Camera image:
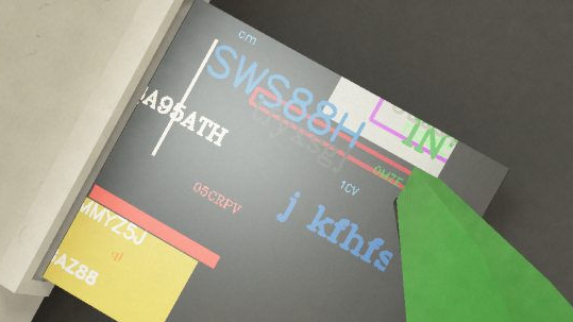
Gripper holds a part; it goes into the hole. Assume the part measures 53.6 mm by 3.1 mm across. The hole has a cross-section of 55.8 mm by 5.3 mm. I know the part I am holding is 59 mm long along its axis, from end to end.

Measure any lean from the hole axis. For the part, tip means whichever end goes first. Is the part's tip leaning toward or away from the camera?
It's leaning toward the camera.
